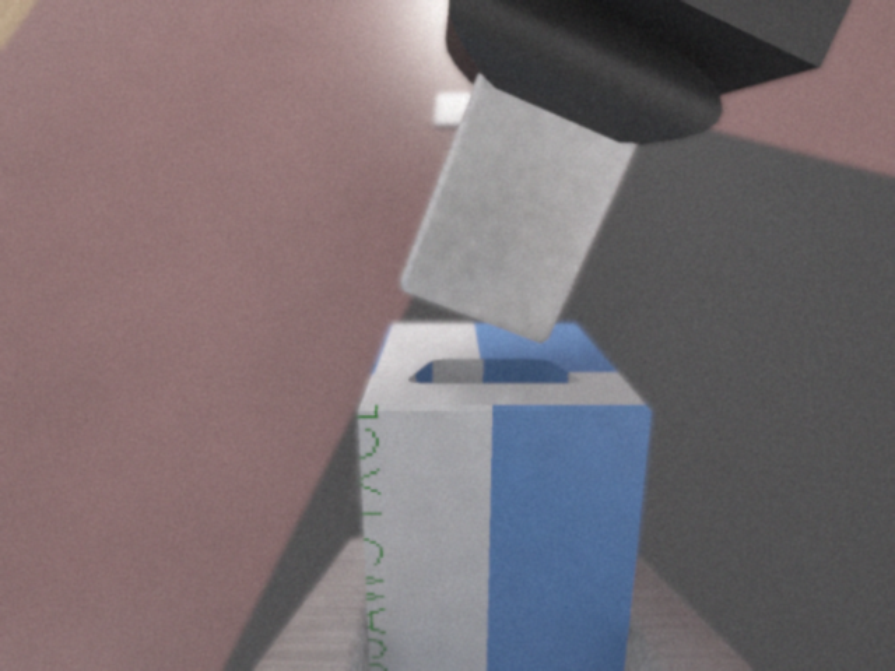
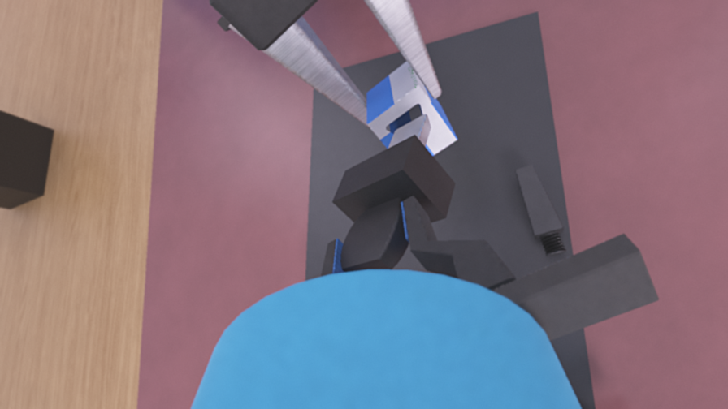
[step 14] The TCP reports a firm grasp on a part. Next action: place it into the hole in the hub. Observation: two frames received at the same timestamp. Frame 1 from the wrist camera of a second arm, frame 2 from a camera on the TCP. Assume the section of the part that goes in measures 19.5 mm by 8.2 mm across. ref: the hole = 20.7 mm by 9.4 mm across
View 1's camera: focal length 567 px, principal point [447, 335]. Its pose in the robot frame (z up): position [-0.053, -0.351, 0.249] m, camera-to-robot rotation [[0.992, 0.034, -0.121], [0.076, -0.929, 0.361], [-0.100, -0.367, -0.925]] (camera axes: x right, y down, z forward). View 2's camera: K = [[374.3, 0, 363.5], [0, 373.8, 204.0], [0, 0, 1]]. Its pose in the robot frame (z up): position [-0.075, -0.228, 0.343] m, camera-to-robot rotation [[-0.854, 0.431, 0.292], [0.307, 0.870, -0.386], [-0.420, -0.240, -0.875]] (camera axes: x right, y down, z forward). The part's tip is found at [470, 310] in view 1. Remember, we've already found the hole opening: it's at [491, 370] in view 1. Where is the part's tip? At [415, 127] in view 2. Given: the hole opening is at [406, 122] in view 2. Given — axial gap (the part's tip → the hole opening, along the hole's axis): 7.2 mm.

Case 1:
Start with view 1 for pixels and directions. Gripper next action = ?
Swing the part's tail end 22° left and 2° closer to the camera, pivoting on its tip. Shift the part 2.8 mm right and 2.1 mm closer to the camera. Then guide it straight in.
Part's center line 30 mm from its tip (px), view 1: [570, 71]
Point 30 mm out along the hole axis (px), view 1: [497, 116]
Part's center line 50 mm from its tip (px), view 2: [389, 200]
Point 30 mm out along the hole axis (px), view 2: [412, 147]
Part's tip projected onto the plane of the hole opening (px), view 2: [413, 122]
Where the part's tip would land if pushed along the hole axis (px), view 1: [470, 364]
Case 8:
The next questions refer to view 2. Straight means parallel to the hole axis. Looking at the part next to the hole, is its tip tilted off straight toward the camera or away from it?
Its tip is tilted off toward the camera.
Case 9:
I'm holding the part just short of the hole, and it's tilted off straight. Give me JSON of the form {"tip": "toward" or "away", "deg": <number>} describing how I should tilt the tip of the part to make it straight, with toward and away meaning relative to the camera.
{"tip": "away", "deg": 9}
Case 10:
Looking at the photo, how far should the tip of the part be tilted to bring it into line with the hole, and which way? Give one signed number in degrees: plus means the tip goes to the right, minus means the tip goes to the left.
-20°
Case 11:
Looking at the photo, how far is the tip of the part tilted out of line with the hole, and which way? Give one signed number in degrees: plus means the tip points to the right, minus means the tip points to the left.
20°
